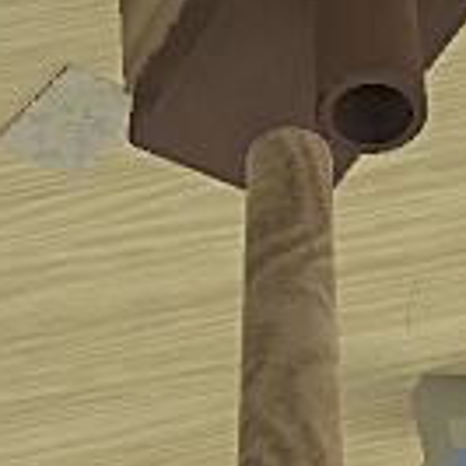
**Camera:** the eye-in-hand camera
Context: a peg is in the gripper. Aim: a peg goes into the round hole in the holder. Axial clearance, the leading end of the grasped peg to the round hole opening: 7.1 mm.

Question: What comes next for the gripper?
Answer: Shift the peg 9 mm right and 2 mm farther from the camera. Then push it straight in.
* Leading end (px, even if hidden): (289, 153)
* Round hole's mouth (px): (371, 114)
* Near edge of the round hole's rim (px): (371, 83)
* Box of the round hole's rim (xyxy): [331, 83, 412, 145]
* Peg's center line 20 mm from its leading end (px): (290, 304)
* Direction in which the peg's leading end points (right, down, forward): [0.00, -0.54, 0.84]
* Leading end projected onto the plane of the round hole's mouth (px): (289, 107)
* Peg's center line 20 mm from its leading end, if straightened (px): (289, 304)
